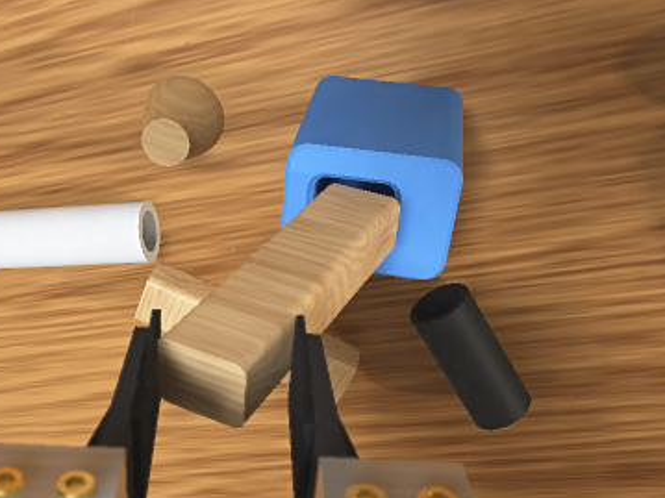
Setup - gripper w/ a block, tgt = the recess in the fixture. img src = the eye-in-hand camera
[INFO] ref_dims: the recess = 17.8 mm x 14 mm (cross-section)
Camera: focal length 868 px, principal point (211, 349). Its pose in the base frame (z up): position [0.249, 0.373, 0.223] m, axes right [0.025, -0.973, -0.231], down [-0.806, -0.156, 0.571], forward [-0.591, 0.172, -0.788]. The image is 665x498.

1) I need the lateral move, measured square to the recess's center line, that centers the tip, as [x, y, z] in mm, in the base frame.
[-1.5, 2.3, 0.0]
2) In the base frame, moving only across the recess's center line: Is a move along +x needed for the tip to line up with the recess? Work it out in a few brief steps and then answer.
Move right ≈ -2.2 mm, along [-0.07, -1.00, 0.00]
Move to the far side ≈ 1.6 mm, along [-1.00, 0.07, 0.00]
x: -2.2 × -0.07 + 1.6 × -1.0 = -1.4 mm
=> No
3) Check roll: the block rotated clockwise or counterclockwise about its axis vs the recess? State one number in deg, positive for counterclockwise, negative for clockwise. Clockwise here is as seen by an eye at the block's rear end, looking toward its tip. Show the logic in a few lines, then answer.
Across its tip, its midline runs from (324, 208) to (397, 227)
Matched to the recess, that would run from (324, 207) to (397, 227)
So it's rolled about 1° counterclockwise
=> 1
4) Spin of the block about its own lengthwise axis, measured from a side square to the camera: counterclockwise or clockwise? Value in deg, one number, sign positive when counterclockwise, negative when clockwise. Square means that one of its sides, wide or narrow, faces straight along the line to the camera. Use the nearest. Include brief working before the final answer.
Across its tip, its midline runs from (324, 208) to (397, 227)
Square to the camera, that would run from (332, 190) to (388, 244)
So it's rolled about 33° counterclockwise
=> 33
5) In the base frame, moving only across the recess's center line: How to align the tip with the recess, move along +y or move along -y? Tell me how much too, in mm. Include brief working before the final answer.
Move right ≈ -2.2 mm, along [-0.07, -1.00, 0.00]
Move to the far side ≈ 1.6 mm, along [-1.00, 0.07, 0.00]
y: -2.2 × -1.0 + 1.6 × 0.07 = 2.3 mm
=> +y, 2.3 mm
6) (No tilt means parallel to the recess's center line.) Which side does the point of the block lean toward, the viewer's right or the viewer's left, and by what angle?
The viewer's right, 17°
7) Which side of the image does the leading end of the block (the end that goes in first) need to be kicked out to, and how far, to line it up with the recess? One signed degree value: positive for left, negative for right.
17°
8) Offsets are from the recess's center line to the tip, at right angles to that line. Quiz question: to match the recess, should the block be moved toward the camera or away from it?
Away from it
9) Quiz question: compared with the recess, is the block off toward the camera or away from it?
Toward it
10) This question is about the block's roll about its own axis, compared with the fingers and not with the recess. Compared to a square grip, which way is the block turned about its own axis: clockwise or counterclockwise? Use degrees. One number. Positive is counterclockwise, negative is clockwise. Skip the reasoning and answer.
1
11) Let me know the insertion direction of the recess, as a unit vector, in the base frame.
[0.00, 0.00, -1.00]
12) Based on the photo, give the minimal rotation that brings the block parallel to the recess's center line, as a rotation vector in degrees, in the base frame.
[17, 0, 0]
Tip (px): (360, 217)
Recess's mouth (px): (351, 211)
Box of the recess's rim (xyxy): [308, 177, 396, 244]
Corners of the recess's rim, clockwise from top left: (314, 177), (396, 187), (387, 244), (308, 234)
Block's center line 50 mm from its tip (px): (250, 330)
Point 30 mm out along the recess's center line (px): (335, 280)
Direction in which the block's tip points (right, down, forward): [0.50, -0.50, 0.70]
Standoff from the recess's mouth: 5.1 mm
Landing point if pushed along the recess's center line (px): (362, 207)
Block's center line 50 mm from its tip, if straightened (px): (332, 350)
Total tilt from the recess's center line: 17 deg
